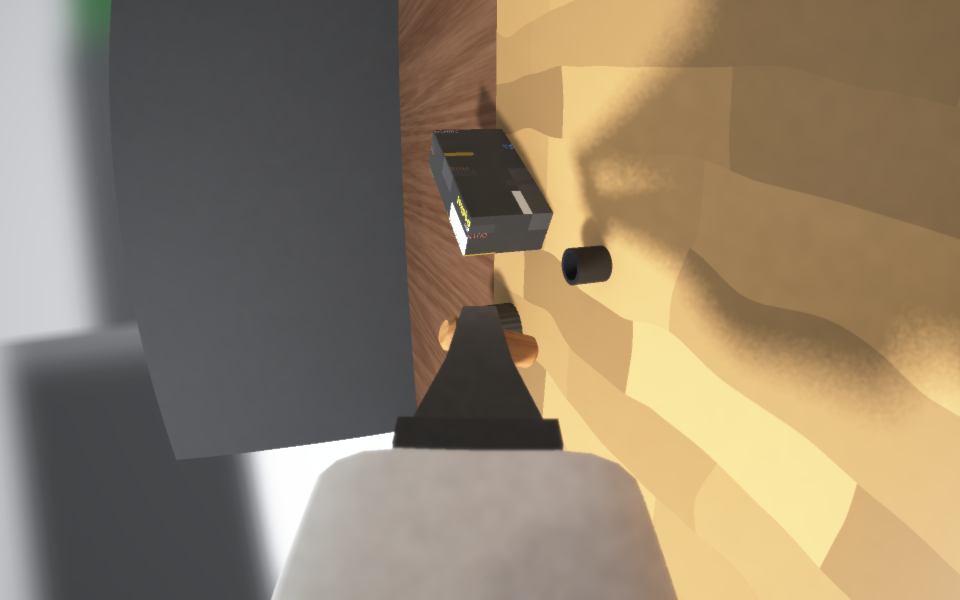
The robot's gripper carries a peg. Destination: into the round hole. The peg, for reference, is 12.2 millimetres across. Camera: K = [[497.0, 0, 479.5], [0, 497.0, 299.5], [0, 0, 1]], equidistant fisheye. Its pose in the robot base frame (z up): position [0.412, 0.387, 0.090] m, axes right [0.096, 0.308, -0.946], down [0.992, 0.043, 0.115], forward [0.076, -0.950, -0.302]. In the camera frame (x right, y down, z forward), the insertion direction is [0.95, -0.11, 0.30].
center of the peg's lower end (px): (532, 353)
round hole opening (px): (570, 266)
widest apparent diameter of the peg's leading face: 22 px
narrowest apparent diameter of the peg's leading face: 11 px
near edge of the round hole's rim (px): (576, 264)
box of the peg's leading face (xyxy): [526, 342, 538, 363]
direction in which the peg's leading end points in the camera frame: [0.88, 0.25, 0.40]
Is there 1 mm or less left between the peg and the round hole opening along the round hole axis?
no
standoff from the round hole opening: 36.4 mm
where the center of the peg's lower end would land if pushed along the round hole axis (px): (613, 338)
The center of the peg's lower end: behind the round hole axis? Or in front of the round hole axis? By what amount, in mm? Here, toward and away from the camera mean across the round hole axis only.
28.8 mm in front
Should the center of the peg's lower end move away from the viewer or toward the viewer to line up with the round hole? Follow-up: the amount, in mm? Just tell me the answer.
28.8 mm away
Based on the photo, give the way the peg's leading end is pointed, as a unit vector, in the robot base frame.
[0.36, -0.10, -0.93]
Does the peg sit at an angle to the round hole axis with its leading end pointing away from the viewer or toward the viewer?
away
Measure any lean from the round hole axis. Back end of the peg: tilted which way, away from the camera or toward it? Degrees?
Toward the camera, 8°
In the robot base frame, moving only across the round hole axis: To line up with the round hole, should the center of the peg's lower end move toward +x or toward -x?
-x
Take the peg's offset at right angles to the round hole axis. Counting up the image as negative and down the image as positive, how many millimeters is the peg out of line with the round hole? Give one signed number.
+33.1 mm
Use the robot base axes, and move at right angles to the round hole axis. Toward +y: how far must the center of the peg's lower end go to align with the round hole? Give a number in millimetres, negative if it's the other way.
-32.3
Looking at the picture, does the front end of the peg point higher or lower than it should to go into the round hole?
lower
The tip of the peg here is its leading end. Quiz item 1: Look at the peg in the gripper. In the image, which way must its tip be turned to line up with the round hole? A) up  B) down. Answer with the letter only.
A
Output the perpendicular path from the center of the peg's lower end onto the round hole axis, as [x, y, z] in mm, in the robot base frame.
[-29.7, -32.3, 0.0]
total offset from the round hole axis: 43.9 mm
